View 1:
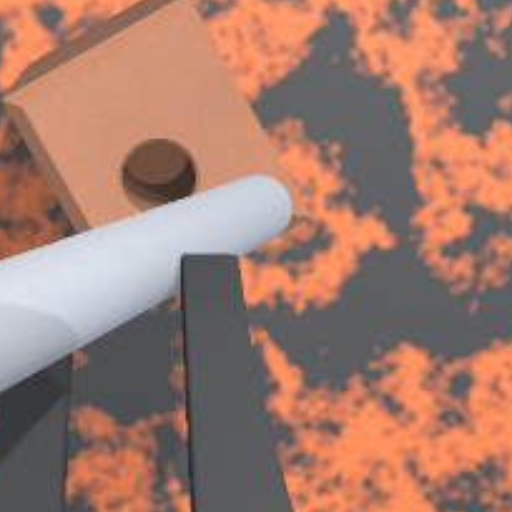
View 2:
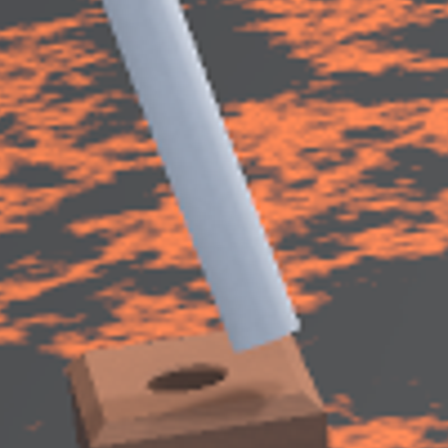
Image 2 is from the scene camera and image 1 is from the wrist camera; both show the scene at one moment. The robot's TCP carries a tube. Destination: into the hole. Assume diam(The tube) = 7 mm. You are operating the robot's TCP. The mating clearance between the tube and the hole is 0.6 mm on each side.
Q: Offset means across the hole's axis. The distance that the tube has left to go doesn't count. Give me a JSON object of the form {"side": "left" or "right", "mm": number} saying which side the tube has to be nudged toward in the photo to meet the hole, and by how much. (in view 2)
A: {"side": "left", "mm": 8.5}

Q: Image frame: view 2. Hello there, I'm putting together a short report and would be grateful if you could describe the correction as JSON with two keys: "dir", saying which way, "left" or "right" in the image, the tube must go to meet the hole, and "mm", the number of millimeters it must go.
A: {"dir": "left", "mm": 8.5}

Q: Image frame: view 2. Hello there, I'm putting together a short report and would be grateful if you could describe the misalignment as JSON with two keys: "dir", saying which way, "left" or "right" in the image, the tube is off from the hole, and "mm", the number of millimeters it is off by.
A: {"dir": "right", "mm": 8.5}

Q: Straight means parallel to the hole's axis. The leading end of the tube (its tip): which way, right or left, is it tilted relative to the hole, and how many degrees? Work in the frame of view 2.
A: Right, 13°

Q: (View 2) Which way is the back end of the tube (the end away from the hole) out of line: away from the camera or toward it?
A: Away from the camera

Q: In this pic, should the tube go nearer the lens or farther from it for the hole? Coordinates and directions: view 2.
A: Farther

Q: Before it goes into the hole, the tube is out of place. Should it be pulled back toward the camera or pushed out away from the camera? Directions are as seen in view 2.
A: Pushed out
